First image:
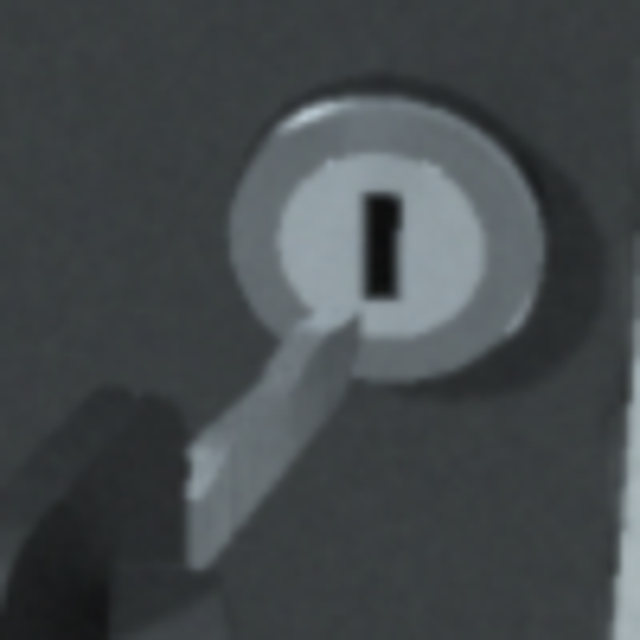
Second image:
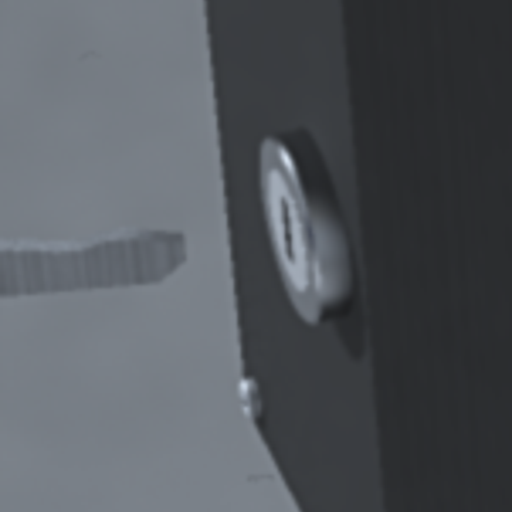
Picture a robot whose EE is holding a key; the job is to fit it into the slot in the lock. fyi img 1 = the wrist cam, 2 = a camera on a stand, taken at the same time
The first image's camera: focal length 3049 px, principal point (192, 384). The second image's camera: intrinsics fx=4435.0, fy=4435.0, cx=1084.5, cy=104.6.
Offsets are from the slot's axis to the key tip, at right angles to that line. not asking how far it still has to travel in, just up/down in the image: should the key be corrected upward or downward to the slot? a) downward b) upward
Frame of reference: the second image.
a
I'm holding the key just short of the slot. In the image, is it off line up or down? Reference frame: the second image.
up
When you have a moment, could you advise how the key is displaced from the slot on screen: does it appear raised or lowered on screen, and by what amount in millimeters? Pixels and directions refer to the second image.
Raised, 0.9 mm
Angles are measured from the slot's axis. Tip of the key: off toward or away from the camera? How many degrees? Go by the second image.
Toward, 11°
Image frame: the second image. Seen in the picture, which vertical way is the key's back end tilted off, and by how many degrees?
Up, 8°
